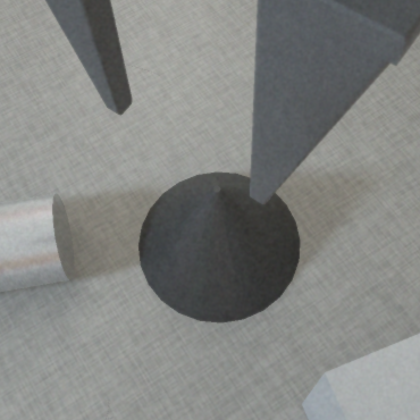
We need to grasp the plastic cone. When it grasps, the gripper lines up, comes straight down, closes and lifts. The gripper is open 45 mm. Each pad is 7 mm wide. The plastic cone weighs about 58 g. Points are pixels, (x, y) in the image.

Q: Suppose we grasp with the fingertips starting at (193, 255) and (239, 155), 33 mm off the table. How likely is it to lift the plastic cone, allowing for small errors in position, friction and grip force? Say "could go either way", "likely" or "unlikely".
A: could go either way
